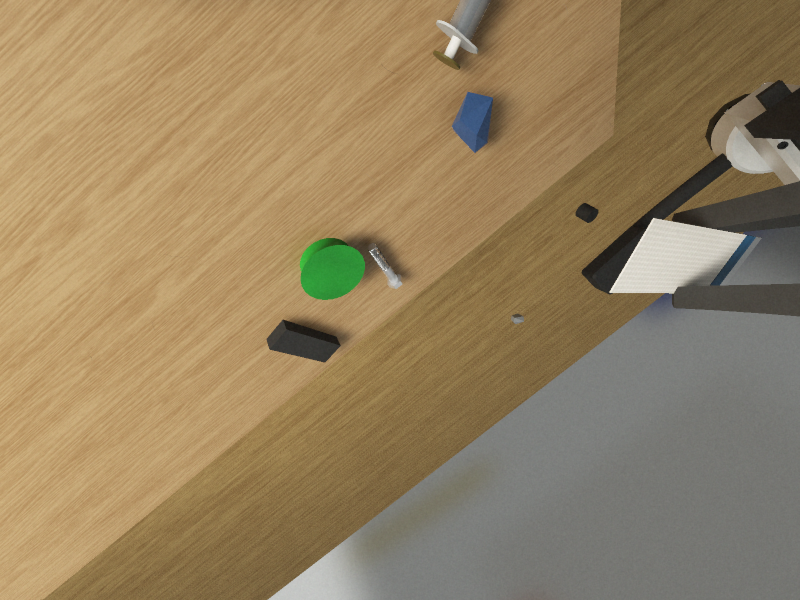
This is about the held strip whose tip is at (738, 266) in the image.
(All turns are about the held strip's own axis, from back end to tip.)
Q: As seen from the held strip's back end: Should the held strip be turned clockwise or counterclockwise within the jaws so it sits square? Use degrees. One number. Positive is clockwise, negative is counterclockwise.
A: -30.5

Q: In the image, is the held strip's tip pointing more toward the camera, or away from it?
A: away

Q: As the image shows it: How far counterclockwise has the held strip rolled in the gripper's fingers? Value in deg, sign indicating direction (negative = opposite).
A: -30.5

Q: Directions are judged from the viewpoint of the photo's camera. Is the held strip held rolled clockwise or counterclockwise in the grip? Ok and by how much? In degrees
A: 30.5° clockwise

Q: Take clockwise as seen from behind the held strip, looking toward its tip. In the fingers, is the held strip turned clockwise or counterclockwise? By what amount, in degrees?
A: 30.5° clockwise
